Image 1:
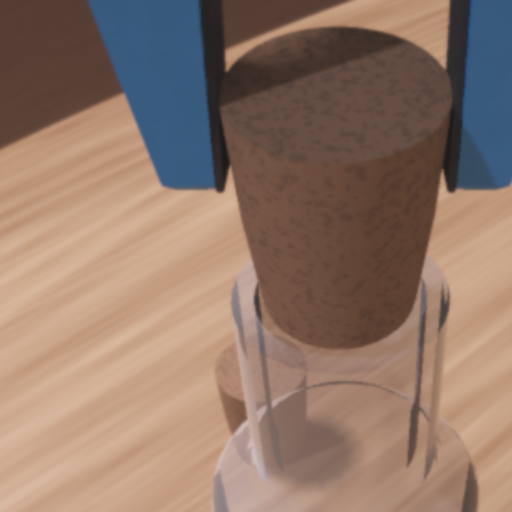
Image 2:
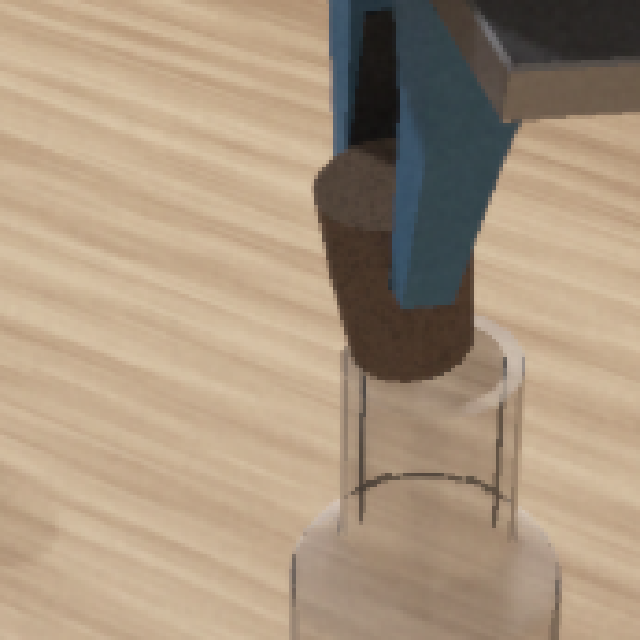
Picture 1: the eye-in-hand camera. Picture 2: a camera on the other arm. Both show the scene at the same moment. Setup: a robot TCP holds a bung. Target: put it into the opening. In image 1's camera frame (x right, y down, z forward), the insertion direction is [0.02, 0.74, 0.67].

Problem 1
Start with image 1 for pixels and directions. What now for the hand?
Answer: Swing the bung's upper end 7° further from the camera, pivoting on its leading end. Shift the bung 3.0 mm further from the camera. Then guide it straight in.
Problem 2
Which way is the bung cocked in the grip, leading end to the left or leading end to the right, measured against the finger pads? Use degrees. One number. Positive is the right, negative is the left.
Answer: 1
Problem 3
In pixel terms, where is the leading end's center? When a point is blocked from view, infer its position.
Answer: (339, 287)
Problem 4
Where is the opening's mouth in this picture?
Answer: (340, 293)
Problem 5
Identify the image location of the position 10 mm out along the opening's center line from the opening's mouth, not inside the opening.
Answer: (338, 214)
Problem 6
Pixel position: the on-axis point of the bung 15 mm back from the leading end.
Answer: (337, 170)
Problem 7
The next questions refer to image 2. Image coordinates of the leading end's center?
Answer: (411, 342)
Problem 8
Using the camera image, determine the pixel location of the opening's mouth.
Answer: (433, 361)
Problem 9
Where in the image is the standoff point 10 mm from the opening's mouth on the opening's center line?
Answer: (436, 294)
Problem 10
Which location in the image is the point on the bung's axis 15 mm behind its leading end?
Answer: (398, 242)
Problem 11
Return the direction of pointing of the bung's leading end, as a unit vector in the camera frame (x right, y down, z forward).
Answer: [0.09, 0.79, 0.60]
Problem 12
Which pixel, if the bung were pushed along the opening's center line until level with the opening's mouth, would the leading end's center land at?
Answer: (410, 365)
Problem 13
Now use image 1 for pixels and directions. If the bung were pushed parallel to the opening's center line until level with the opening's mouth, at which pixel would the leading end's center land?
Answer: (340, 313)
